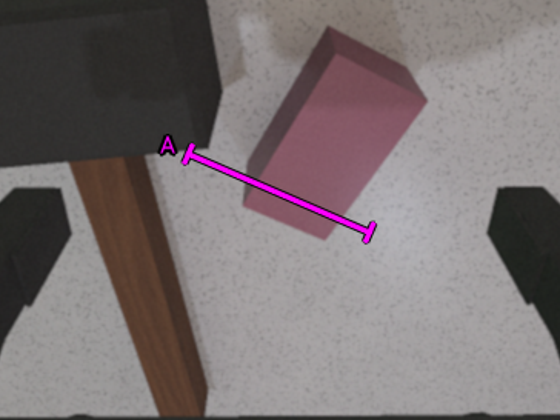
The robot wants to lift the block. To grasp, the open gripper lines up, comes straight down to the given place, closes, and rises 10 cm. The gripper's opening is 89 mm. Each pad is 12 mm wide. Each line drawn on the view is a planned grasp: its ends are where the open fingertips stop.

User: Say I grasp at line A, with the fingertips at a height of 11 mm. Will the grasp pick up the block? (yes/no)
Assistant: yes
